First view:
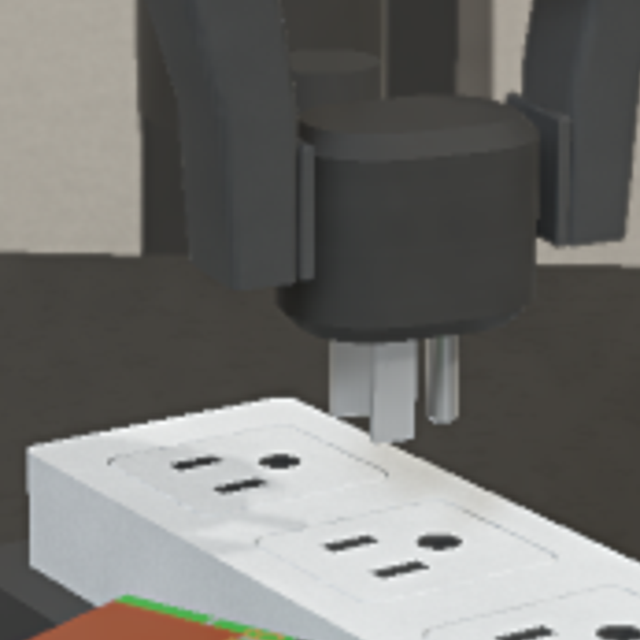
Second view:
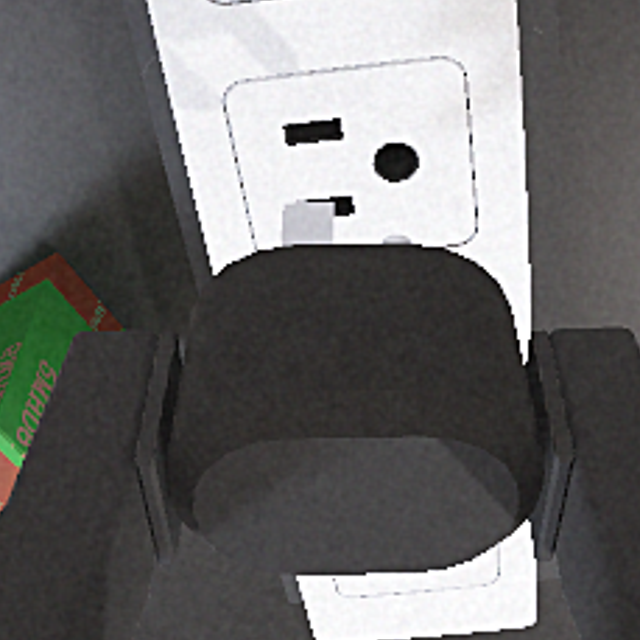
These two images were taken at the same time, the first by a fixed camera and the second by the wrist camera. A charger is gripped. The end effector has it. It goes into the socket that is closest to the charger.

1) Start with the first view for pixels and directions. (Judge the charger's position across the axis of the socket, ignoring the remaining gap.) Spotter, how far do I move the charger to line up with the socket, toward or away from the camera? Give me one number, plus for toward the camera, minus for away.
-1.2 mm
